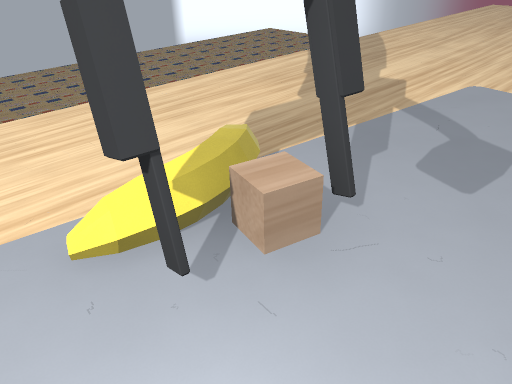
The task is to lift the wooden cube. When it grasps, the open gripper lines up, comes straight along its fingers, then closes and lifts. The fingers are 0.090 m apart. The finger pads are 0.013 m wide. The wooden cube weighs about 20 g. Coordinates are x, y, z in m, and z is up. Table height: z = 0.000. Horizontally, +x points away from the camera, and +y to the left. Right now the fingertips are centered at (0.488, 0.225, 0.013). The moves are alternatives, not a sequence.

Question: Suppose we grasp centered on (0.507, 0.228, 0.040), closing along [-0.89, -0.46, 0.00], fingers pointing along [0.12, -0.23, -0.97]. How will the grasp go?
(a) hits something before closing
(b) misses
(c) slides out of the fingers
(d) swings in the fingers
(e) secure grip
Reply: b

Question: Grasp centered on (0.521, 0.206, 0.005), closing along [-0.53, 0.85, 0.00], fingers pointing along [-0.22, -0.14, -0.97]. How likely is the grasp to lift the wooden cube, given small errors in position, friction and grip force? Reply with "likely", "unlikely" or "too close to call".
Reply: likely

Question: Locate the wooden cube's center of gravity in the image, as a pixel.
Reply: (275, 200)

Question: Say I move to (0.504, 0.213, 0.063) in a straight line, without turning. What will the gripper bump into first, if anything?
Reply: Nothing

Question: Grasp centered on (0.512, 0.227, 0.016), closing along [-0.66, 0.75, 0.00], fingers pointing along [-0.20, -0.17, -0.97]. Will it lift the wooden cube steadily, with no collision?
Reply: Yes.

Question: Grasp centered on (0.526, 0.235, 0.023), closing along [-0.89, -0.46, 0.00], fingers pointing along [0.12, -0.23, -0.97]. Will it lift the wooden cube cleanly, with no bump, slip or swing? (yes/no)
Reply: no

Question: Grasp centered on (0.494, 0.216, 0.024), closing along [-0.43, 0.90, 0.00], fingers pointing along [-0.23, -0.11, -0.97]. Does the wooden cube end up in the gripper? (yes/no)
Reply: yes

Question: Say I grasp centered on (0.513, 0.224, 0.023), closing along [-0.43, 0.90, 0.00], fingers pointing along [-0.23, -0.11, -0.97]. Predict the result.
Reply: It's held firmly, and lifts cleanly.

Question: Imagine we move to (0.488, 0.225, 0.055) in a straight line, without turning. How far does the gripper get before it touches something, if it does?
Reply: All the way

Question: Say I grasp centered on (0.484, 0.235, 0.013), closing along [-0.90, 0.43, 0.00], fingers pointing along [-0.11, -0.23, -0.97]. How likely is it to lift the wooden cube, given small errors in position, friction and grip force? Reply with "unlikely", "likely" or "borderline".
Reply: unlikely
